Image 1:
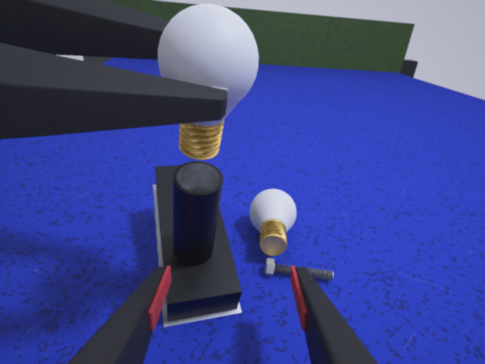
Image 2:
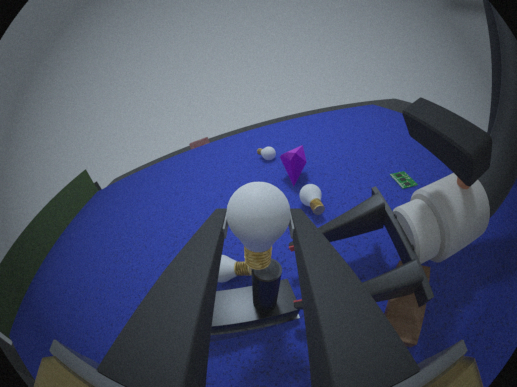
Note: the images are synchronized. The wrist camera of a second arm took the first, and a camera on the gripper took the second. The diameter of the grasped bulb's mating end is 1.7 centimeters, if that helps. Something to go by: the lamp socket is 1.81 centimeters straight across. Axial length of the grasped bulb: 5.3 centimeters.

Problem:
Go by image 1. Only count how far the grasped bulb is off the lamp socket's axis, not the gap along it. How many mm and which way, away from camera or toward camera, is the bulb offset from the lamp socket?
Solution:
6.1 mm away from the camera.
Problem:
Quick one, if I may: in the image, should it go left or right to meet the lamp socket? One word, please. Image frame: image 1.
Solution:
right
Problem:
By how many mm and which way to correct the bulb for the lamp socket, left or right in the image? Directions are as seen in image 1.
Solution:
0.7 mm right
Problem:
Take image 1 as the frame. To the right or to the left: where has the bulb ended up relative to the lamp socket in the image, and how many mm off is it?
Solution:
To the left, 0.7 mm
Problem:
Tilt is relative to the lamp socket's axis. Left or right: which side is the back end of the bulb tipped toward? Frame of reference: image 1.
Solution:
Right
